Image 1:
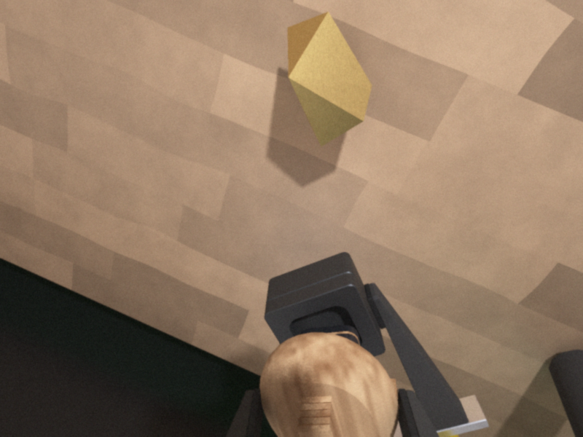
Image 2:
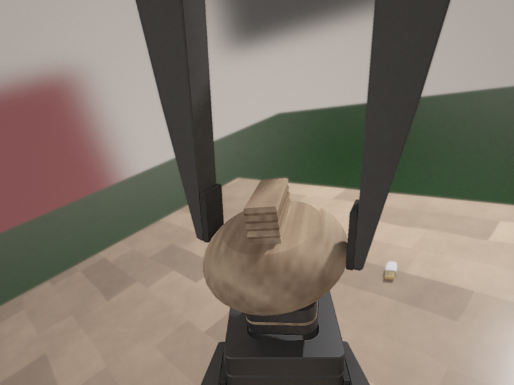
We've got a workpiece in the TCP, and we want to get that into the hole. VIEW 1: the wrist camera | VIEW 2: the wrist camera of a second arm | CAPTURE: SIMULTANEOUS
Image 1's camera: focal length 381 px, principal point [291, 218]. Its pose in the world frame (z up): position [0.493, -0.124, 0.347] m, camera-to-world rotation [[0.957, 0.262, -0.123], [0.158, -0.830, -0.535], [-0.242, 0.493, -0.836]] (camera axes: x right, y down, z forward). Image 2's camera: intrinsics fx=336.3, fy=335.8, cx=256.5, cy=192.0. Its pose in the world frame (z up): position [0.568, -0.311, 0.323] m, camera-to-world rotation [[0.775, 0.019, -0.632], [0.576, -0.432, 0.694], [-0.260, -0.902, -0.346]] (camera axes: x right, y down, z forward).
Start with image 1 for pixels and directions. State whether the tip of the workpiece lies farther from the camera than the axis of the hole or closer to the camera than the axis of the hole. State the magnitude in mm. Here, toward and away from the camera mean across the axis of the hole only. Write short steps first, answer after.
Image 1: tip at [332, 348], hole at [326, 334]
Image 2: tip at [285, 311], hole at [281, 313]
Let g be the gap along the axis, d the offset away from image 1's camera, and s the offset to the right in image 1
s ≈ 2.1 mm
In image 1 it looks 5.2 mm out along the axis: 0.69 g + 0.72 d - 0.01 s = 5.2
In image 2 it looks 0.5 mm out along the axis: 0.73 g - 0.65 d - 0.2 s = 0.5
Solving: g = 4.2 mm, d = 3.3 mm
Answer: Farther, 3.3 mm
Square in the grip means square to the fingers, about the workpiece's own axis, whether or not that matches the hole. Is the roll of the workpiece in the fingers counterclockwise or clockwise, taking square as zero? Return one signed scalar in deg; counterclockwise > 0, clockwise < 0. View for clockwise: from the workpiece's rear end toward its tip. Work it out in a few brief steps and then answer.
Across its tip, its midline runs from [306, 350] to [360, 345]
Square in the fingers, that would run from [305, 346] to [360, 350]
So it's rolled about 12° counterclockwise
Answer: 12
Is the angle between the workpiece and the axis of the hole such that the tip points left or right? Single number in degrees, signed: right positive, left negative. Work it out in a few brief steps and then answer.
Tip at [332, 348]
30 mm back along its center line: [326, 416]
If it were straight, that would be at [339, 419]
The difference has a component of 12.2 px left
At about 3.13 px/mm, that's 12.2 / 3.13 = 3.9 mm
Its rear end leans asin(3.9 / 30) = 7° that way, so its tip points right
Answer: 7
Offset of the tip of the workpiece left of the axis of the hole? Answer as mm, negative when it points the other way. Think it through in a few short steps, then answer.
Tip at [332, 348], hole at [326, 334]
Gap along the axis ≈ 4.1 mm
Pushed straight in, it lands at [331, 340]
Its miss has a component of 5.3 px right
Scale that way ≈ 2.52 px/mm
Offset = 5.3 / 2.52 = 2.1 mm
Answer: -2.1
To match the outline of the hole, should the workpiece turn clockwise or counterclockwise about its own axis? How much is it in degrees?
Counterclockwise, 9 deg
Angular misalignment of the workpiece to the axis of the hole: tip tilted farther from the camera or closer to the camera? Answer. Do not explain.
Farther
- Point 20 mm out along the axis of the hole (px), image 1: [329, 376]
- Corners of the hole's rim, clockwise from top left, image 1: [285, 322], [343, 302], [365, 346], [310, 363]
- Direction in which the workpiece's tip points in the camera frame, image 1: [0.16, -0.43, 0.89]
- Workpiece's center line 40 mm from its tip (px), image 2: [269, 203]
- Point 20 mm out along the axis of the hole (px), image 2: [281, 266]
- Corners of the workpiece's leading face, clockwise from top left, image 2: [260, 292], [318, 292], [315, 335], [247, 333]
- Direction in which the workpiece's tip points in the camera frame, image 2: [0.15, 0.94, 0.32]
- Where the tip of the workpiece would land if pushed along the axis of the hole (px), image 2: [285, 320]
